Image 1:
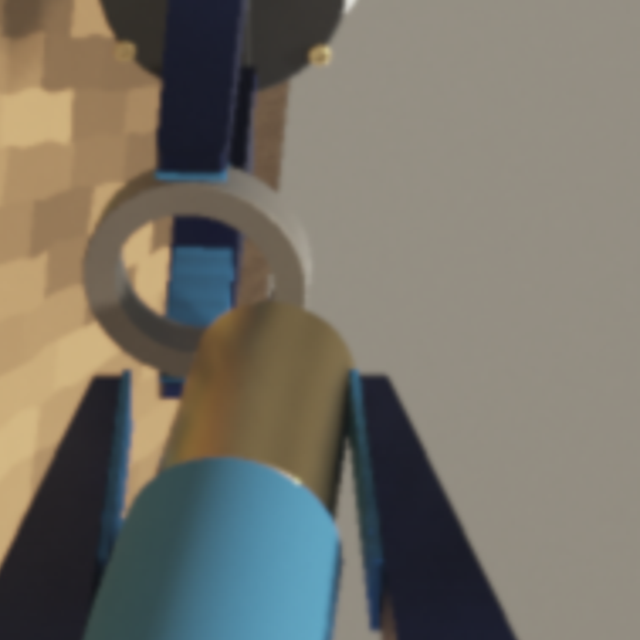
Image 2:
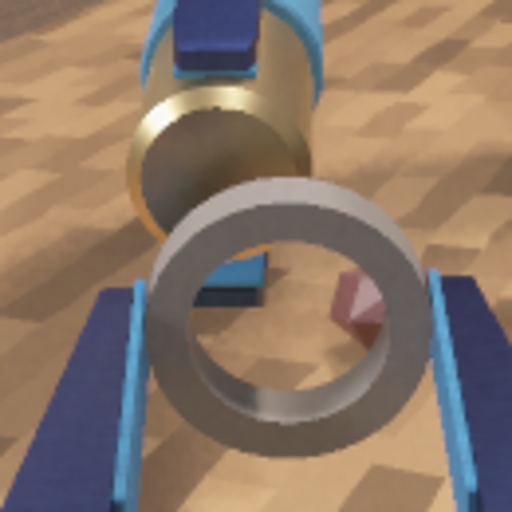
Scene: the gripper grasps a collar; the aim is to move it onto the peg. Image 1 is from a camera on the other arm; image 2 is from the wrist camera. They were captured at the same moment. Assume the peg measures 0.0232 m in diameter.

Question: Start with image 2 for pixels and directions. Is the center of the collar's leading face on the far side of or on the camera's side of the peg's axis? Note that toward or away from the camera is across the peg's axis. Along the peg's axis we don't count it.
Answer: Far side
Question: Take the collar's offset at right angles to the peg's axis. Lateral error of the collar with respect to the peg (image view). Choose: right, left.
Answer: Right
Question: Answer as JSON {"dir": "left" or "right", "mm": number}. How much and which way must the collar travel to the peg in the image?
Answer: {"dir": "left", "mm": 9}
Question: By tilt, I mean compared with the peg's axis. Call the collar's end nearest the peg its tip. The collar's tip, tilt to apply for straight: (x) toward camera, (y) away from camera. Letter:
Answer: y
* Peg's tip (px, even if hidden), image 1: [276, 365]
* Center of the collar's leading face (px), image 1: [193, 285]
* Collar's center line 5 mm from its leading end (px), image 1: [198, 267]
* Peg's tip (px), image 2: [218, 181]
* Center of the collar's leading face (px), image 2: [287, 303]
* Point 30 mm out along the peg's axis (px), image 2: [205, 292]
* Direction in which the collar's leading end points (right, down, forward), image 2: [0.01, -0.29, 0.96]
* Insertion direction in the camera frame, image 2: [0.04, -0.25, 0.97]
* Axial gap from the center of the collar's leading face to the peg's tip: 6 mm
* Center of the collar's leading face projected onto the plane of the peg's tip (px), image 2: [287, 280]
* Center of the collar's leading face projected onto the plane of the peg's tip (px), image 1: [185, 307]
